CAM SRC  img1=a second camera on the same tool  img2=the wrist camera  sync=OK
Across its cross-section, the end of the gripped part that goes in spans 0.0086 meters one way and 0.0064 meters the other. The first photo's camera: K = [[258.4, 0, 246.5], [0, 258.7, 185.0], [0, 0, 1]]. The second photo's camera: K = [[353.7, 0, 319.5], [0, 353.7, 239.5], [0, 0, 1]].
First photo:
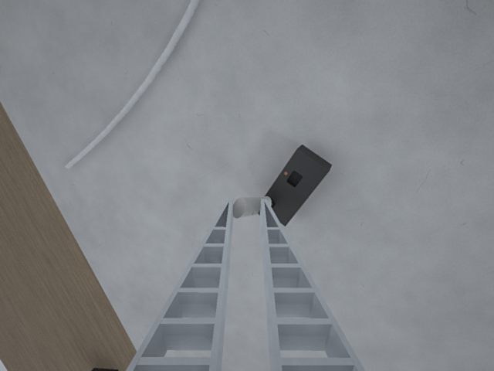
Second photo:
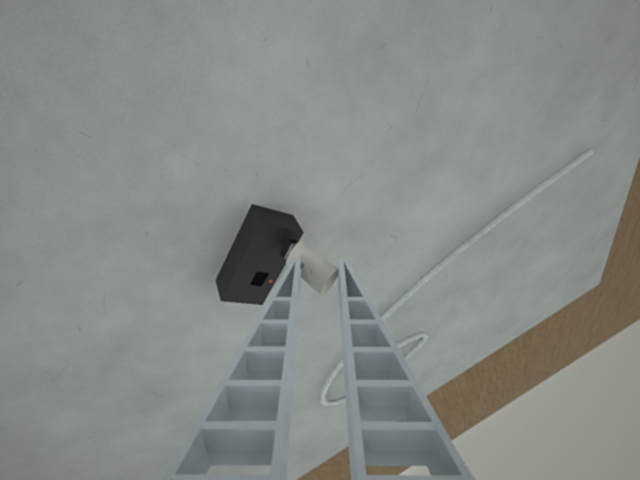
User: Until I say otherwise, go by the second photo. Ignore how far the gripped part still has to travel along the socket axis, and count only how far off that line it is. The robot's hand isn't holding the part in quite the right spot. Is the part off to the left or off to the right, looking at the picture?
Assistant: It's off to the right.
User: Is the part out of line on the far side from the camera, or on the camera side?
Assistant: On the camera side, 15.3 mm.
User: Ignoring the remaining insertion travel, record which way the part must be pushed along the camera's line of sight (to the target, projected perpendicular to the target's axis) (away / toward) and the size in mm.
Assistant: Away, 15.3 mm
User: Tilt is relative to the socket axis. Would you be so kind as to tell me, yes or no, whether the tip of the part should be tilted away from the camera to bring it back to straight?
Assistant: Yes
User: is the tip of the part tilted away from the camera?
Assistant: no
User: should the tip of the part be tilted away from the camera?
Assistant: yes
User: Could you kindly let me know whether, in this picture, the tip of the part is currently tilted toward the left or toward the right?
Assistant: The tip is tilted toward the left.
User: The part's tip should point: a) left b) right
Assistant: b
